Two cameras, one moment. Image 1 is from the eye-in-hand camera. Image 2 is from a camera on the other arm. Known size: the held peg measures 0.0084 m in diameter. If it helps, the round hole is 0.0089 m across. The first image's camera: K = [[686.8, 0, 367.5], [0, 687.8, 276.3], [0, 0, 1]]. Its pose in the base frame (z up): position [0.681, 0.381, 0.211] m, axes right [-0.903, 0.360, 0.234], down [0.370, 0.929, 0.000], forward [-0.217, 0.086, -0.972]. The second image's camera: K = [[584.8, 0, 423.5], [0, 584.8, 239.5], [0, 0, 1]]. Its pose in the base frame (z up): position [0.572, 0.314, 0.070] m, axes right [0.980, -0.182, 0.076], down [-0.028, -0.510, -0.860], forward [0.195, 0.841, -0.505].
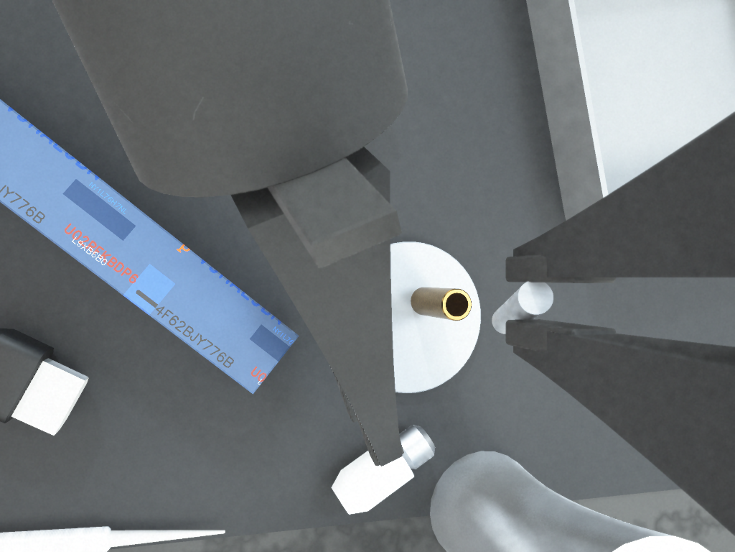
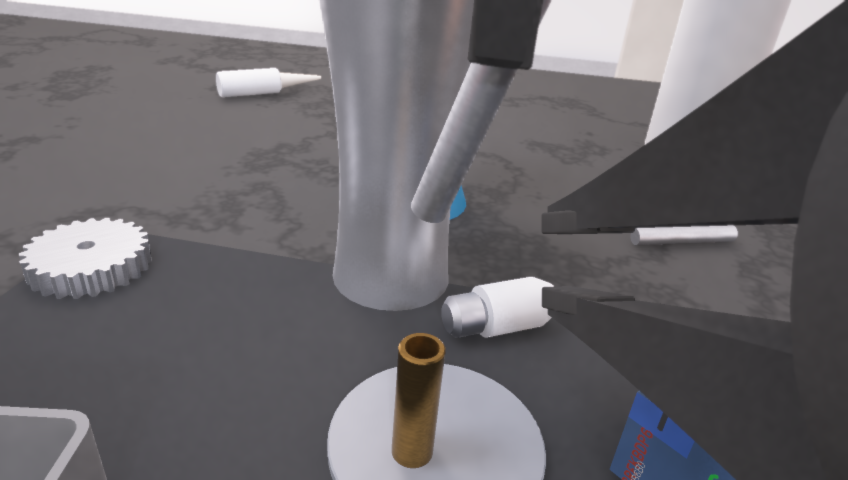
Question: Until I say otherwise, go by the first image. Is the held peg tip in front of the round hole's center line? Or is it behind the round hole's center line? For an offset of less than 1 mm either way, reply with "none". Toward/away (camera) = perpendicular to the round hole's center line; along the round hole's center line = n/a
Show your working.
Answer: The first image: leading end at (505, 320), round hole at (457, 304)
The second image: leading end at (428, 210), round hole at (422, 347)
Let g be the gap along the axis, d the offset away from the first image's camera, and s the offset downward in the first image
s ≈ 3.4 mm
In the first image it looks 15.7 mm out along the axis: 0.36 g + 0.93 d - 0.02 s = 15.7
In the second image it looks 30.7 mm out along the axis: 0.76 g + 0.17 d + 0.63 s = 30.7
Solving: g = 37.0 mm, d = 2.6 mm
Final answer: behind
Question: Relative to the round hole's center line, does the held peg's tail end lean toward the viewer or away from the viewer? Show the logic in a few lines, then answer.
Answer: Leading end at (505, 320)
50 mm back along its center line: (532, 299)
If it were straight, that would be at (591, 333)
The difference has a component of 56.6 px toward the viewer
At about 3.65 px/mm, that's 56.6 / 3.65 = 15.5 mm
Its tail end leans asin(15.5 / 50) = 18° that way, so its leading end points away from the viewer
Final answer: toward
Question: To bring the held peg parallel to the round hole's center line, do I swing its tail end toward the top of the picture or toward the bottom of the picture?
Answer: down
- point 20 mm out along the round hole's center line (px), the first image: (477, 307)
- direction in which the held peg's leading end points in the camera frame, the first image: [0.06, 0.17, 0.98]
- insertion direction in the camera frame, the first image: [-0.23, 0.00, 0.97]
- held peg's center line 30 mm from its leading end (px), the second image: (479, 99)
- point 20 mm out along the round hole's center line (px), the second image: (428, 282)
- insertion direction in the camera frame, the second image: [-0.08, 0.86, 0.51]
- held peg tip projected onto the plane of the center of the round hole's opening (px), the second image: (417, 336)
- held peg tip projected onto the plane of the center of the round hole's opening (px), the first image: (462, 314)
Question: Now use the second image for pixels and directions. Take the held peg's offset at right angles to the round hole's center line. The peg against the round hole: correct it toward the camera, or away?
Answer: toward the camera
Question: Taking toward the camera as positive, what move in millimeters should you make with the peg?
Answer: 3.9 mm
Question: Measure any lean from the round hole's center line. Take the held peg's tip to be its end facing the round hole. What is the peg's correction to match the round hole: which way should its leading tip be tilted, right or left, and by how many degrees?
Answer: Right, 15 degrees
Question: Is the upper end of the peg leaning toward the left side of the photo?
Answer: No
